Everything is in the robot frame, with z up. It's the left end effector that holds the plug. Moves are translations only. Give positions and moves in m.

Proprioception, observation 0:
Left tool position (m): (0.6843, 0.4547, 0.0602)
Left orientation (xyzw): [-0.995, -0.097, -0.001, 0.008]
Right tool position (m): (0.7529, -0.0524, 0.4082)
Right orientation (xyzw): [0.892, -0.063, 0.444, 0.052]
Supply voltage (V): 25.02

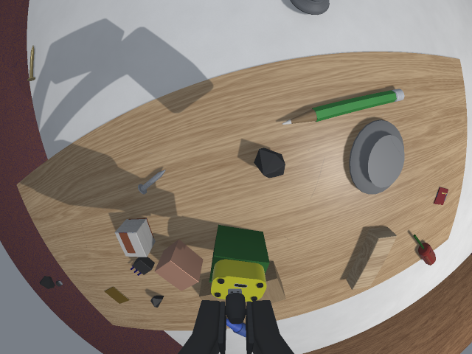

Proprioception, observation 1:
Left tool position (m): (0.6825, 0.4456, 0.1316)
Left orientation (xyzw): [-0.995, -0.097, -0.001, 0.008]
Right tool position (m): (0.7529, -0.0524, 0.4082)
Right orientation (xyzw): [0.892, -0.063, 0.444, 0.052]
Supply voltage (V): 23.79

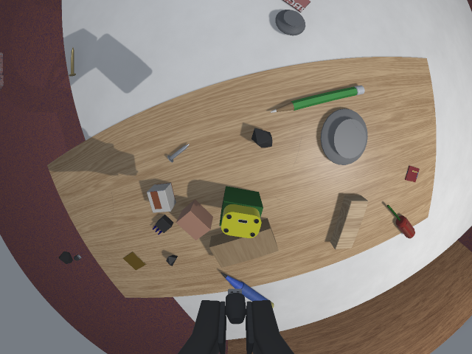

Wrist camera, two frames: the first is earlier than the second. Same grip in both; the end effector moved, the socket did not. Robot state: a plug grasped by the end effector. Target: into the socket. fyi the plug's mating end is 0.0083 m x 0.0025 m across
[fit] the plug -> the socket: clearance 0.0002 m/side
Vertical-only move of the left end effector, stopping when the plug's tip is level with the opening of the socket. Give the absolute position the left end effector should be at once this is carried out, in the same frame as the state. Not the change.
(0.6825, 0.4456, 0.0483)
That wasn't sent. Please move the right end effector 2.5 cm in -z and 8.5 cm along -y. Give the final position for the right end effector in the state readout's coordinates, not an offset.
(0.7529, -0.1374, 0.3832)
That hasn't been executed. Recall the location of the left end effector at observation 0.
(0.6843, 0.4547, 0.0602)
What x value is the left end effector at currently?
0.6825
